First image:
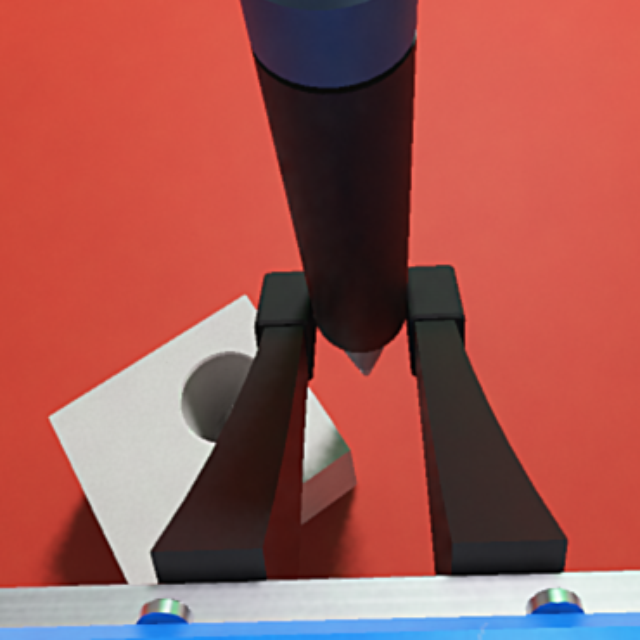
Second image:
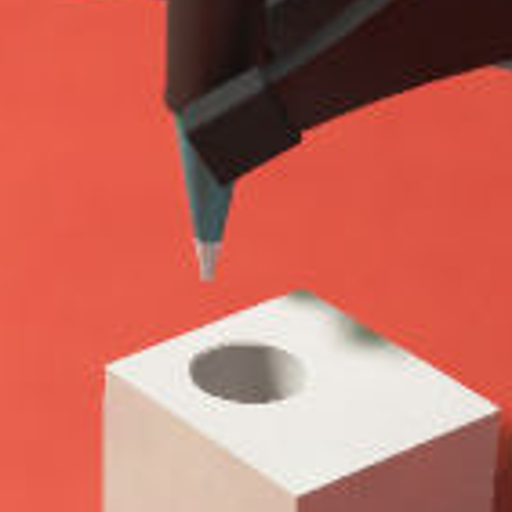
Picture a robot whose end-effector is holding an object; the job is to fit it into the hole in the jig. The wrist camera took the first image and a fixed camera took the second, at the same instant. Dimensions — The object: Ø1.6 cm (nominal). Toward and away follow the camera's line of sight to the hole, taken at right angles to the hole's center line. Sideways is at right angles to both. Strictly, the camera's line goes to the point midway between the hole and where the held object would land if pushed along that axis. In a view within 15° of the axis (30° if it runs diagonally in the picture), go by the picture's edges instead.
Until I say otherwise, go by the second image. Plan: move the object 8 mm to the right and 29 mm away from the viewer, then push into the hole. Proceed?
No. That move goes the wrong way. Move the object 8 mm to the right and 29 mm toward the viewer. Then guide it straight in.
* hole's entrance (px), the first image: (225, 397)
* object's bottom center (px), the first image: (366, 372)
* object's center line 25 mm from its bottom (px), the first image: (362, 328)
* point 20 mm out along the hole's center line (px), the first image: (205, 365)
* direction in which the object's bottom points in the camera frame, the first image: [0.06, 0.49, 0.87]
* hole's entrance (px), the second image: (250, 371)
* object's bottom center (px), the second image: (207, 279)
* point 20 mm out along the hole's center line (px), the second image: (254, 264)
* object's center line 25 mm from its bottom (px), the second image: (211, 149)
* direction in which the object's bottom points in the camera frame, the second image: [0.02, 0.82, 0.57]
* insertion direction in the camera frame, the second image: [0.02, 0.83, 0.56]
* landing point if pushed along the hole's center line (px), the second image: (207, 280)
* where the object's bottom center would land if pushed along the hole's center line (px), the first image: (366, 373)

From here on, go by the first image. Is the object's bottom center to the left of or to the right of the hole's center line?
right

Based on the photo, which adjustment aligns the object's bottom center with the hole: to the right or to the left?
left
